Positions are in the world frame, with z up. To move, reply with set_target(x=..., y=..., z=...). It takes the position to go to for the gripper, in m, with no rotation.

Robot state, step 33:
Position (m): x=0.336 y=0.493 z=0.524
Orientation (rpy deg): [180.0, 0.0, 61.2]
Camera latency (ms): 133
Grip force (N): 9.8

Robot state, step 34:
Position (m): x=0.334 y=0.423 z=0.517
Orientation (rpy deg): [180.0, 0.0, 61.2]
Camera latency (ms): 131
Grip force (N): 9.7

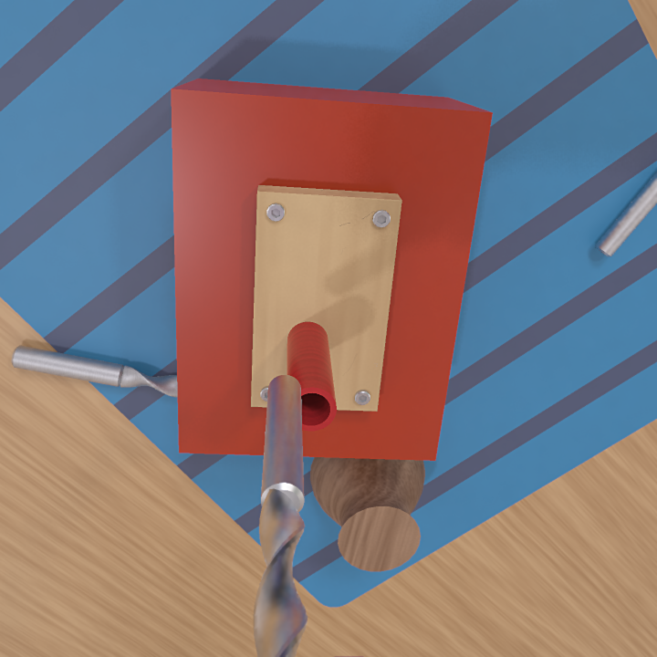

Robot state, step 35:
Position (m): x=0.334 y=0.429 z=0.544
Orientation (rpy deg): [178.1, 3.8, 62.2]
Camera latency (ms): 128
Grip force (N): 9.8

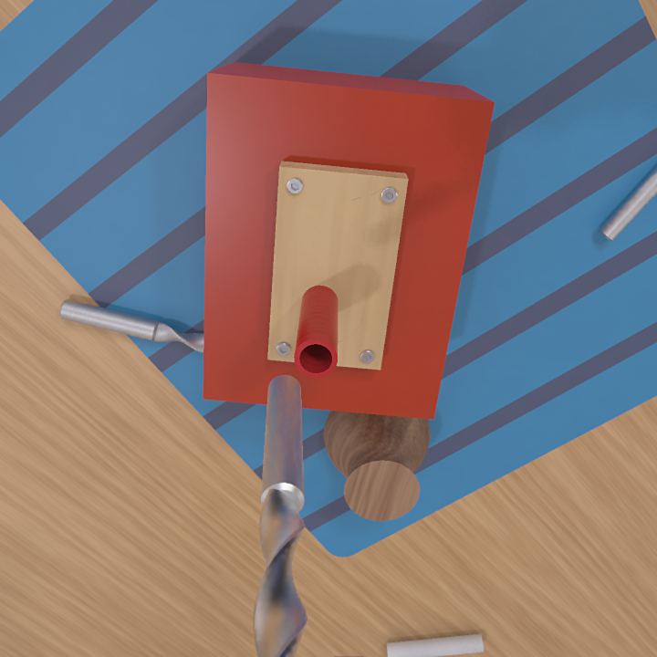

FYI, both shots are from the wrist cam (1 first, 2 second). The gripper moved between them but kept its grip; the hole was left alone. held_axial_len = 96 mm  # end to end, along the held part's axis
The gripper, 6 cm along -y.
set_target(x=0.334, y=0.369, z=0.544)
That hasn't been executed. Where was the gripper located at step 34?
x=0.334 y=0.423 z=0.517
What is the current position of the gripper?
x=0.334 y=0.429 z=0.544
